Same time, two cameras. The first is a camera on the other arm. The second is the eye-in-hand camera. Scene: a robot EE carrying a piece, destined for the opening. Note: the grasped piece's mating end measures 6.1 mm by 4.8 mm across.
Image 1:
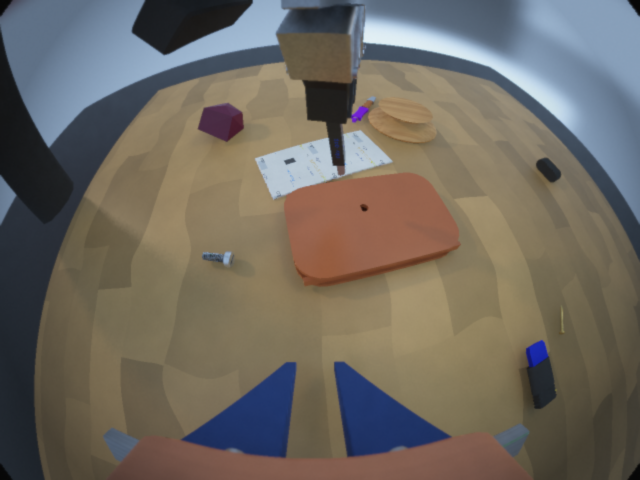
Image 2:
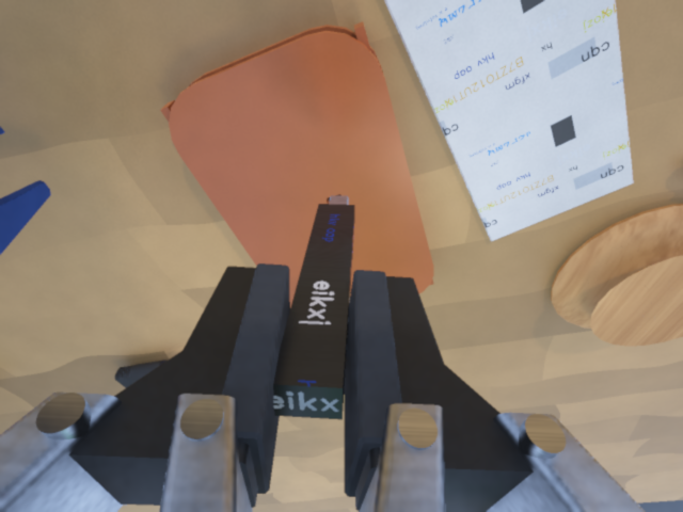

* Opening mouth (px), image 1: x=363, y=207
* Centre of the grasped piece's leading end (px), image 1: x=340, y=172
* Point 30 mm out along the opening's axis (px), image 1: x=370, y=177
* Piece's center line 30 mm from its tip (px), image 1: x=335, y=134
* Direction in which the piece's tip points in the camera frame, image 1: [0.15, 0.50, 0.85]
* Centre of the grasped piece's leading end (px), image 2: x=339, y=200
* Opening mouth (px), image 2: x=335, y=200
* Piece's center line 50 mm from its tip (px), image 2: x=322, y=310
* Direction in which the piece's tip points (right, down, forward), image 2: [0.06, -0.54, 0.84]
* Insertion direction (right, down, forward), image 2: [0.00, -0.66, 0.75]
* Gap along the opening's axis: 29.7 mm
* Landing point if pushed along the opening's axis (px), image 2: x=340, y=157
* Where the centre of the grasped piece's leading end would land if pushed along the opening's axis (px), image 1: x=338, y=203

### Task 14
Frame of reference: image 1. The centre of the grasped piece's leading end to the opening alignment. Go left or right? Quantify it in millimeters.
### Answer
Right, 18.8 mm

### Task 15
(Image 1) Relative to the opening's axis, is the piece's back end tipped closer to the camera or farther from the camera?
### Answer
Closer

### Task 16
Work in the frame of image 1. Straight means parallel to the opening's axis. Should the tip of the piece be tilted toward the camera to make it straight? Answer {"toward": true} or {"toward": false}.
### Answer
{"toward": true}

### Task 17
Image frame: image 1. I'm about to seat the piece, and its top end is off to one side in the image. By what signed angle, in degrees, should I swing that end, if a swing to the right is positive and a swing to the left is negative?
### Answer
7.8°

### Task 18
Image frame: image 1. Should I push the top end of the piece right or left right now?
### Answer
Right

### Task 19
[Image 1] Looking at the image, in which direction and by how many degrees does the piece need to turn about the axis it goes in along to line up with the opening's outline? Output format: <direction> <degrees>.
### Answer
counterclockwise 19.8

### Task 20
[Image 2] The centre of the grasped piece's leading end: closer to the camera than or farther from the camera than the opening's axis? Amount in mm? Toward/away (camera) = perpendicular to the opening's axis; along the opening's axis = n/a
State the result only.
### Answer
Closer, 18.8 mm

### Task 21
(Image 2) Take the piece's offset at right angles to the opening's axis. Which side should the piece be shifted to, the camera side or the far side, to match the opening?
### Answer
The far side, 18.8 mm.
